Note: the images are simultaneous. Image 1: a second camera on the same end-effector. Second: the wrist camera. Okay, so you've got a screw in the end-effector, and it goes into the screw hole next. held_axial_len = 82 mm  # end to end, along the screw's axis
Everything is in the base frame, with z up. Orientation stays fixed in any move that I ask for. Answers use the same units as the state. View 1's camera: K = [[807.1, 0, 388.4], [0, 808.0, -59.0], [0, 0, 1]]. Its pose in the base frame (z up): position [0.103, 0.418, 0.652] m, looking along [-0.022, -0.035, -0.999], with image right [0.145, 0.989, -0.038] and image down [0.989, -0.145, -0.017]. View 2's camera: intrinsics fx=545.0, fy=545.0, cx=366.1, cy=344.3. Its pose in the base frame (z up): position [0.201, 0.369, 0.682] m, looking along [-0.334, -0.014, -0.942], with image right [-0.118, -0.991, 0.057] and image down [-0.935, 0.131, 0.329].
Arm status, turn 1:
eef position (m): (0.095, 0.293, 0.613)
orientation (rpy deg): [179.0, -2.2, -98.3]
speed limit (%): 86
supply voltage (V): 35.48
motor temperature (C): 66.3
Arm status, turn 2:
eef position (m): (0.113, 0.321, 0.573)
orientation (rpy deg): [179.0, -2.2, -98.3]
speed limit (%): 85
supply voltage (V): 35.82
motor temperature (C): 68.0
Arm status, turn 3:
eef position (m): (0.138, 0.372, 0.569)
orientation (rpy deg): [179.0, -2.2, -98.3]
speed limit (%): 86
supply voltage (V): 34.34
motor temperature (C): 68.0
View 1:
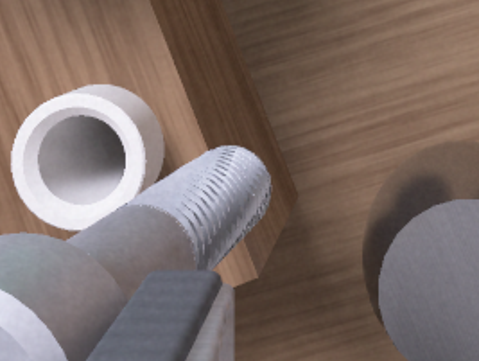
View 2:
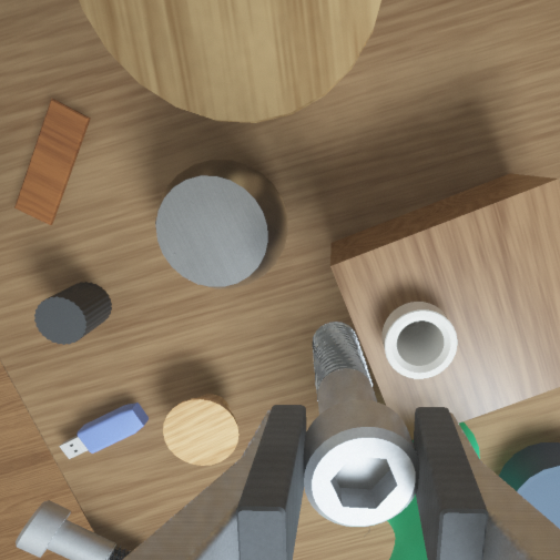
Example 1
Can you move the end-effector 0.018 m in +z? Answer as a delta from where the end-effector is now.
(0.000, 0.000, 0.018)
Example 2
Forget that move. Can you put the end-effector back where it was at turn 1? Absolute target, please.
(0.095, 0.293, 0.613)
